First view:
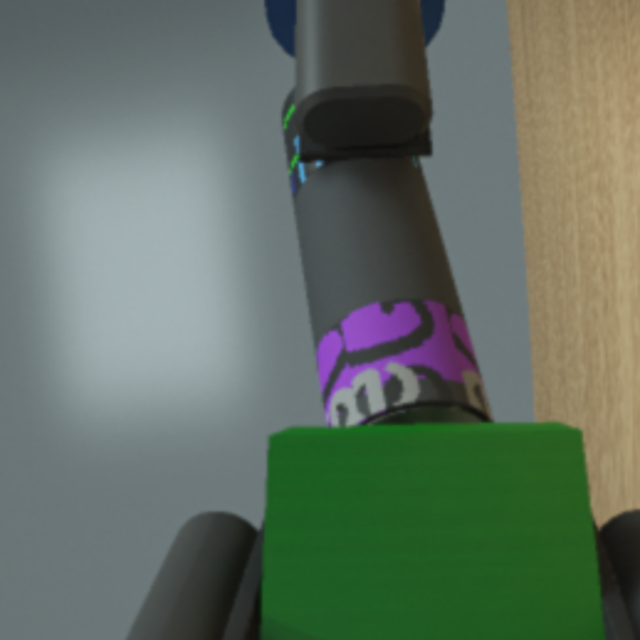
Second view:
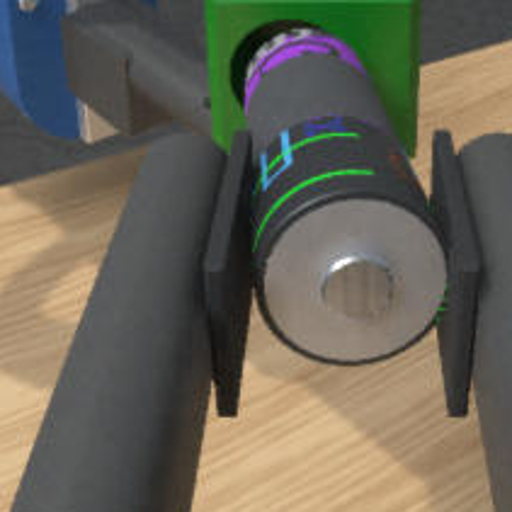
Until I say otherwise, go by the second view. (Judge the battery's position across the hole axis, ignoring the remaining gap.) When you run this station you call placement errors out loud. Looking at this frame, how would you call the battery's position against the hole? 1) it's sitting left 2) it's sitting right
2
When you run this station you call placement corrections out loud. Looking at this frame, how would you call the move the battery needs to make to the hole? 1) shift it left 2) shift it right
1
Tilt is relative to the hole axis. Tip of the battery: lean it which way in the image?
Right
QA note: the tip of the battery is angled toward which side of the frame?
Left
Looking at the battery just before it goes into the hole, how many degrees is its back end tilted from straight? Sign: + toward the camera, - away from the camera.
+9°
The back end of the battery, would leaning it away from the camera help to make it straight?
Yes
